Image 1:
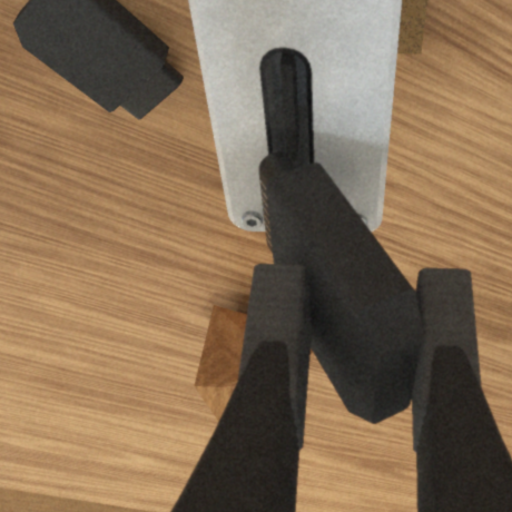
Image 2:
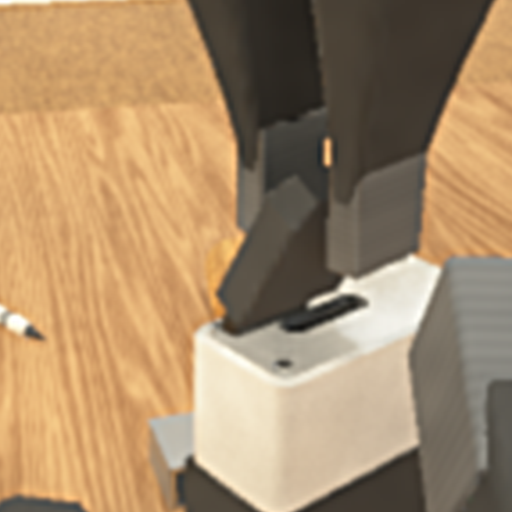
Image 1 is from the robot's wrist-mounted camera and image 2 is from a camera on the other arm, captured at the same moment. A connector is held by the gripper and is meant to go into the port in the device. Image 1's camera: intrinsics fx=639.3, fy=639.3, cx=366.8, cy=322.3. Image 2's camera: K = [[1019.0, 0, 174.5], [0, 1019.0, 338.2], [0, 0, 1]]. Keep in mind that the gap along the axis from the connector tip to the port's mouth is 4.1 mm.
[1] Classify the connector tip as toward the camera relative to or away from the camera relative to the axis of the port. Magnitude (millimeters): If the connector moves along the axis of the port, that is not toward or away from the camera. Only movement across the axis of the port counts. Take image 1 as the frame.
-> Away, 18.1 mm

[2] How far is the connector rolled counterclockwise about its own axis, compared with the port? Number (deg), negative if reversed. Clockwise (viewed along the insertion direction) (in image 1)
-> -1

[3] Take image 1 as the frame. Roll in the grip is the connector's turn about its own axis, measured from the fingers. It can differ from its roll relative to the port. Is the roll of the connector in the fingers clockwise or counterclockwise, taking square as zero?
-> Clockwise

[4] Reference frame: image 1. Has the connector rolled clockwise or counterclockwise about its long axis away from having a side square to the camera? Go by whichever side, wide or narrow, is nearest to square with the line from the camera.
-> Clockwise

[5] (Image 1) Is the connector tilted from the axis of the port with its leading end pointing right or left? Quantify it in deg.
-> Left, 28 degrees

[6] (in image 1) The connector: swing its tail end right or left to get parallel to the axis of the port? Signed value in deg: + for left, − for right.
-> 28
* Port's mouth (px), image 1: [288, 118]
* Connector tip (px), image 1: [277, 203]
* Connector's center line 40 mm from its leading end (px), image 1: [371, 346]
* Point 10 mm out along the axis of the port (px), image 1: [285, 154]
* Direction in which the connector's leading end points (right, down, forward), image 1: [-0.48, -0.72, 0.49]
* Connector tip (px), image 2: [263, 314]
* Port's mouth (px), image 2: [323, 312]
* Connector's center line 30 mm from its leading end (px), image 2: [312, 234]
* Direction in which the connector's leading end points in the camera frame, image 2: [-0.29, 0.58, 0.76]
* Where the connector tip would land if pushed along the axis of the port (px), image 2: [263, 329]
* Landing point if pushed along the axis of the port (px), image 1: [279, 189]
